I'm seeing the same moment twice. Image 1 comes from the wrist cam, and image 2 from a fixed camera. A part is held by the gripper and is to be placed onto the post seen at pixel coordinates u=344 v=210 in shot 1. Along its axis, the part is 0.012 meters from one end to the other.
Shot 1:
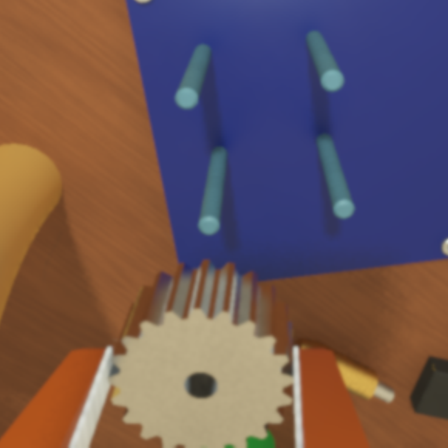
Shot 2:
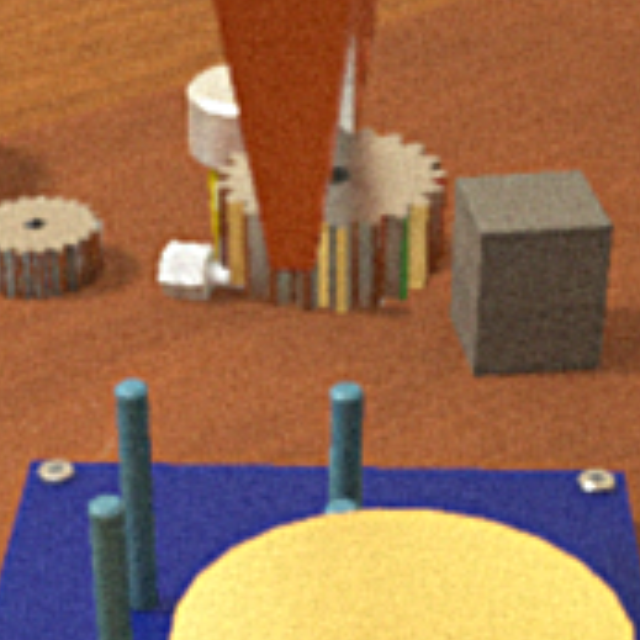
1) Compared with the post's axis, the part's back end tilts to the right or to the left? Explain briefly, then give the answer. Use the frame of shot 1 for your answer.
Leading end at (210, 330)
10 mm back along its center line: (202, 375)
If it were straight, that would be at (205, 375)
The difference has a component of 2.4 px to the left
At about 6.2 px/mm, that's 2.4 / 6.2 = 0.4 mm
Its back end leans asin(0.4 / 10) = 2° that way, so its leading end points to the right
Answer: Left

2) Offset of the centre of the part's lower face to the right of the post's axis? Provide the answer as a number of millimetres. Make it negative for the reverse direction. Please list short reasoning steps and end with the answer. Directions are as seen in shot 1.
Leading end at (210, 330), post at (344, 210)
Gap along the axis ≈ 36.8 mm
Pushed straight on, it lands at (222, 218)
Its miss has a component of 122.5 px to the left
Scale that way ≈ 4.1 px/mm
Offset = 122.5 / 4.1 = 29.9 mm
Answer: -29.9
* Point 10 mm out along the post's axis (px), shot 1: (351, 234)
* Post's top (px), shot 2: (347, 388)
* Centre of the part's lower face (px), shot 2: (330, 257)
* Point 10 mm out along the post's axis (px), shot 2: (348, 330)
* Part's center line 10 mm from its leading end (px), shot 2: (330, 188)
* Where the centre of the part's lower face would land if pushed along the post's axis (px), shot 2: (328, 492)

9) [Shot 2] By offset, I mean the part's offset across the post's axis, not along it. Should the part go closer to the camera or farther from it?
Farther
